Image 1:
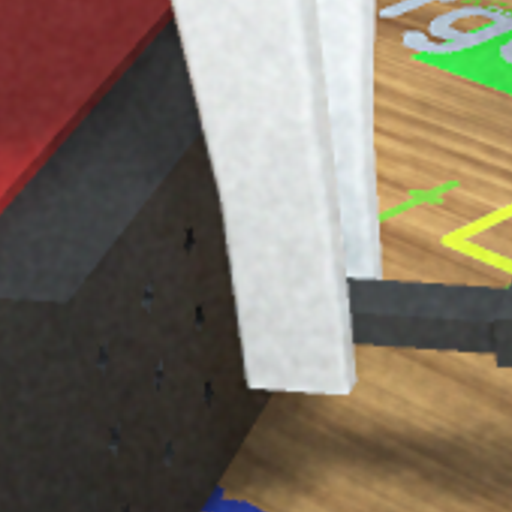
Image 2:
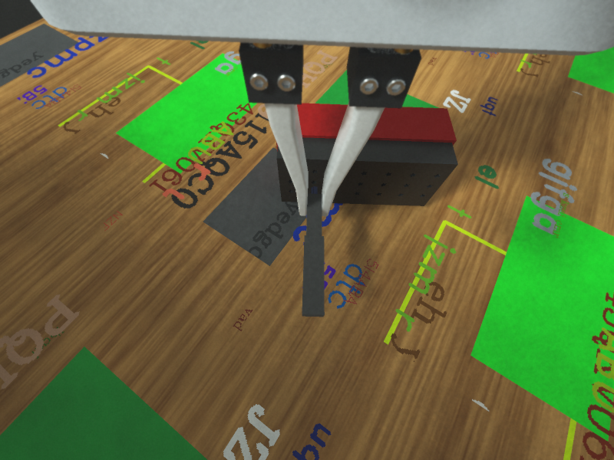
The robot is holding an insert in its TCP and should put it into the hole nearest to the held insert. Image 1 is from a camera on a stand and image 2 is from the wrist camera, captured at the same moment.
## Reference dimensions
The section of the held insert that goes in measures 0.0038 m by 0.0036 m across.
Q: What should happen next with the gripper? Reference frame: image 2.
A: It's lined up and straight, so push it straight in.
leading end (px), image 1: (239,302)
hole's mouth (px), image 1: (147,296)
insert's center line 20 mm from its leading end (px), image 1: (397,313)
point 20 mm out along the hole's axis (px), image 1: (303,307)
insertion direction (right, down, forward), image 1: [-0.97, -0.07, 0.24]
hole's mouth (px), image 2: (314,171)
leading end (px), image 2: (314,187)
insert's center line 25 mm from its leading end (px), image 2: (314,224)
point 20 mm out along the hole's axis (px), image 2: (314,199)
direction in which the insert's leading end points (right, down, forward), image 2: [0.02, -0.90, 0.43]
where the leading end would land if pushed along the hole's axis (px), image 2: (314,171)
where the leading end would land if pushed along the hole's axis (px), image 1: (147,296)
